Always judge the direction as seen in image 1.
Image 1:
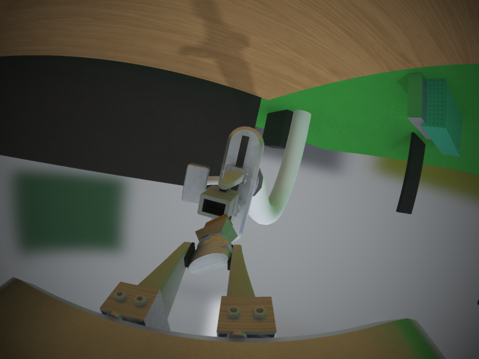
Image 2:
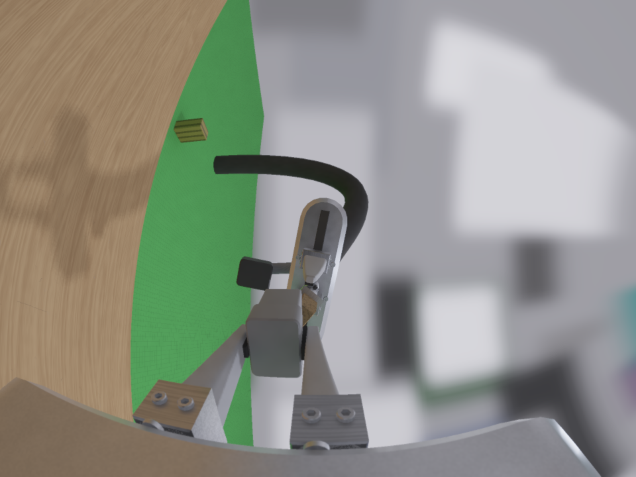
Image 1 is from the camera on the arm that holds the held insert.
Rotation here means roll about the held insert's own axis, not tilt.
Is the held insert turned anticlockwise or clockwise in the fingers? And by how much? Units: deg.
Anticlockwise, 28 deg
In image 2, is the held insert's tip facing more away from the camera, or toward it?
Toward
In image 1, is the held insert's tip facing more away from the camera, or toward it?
Away
